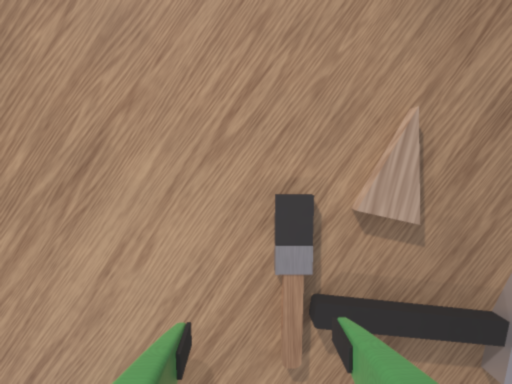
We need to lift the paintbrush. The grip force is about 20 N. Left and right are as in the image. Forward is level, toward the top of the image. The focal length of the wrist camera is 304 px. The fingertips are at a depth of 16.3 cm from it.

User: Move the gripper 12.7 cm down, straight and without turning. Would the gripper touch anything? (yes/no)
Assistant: yes
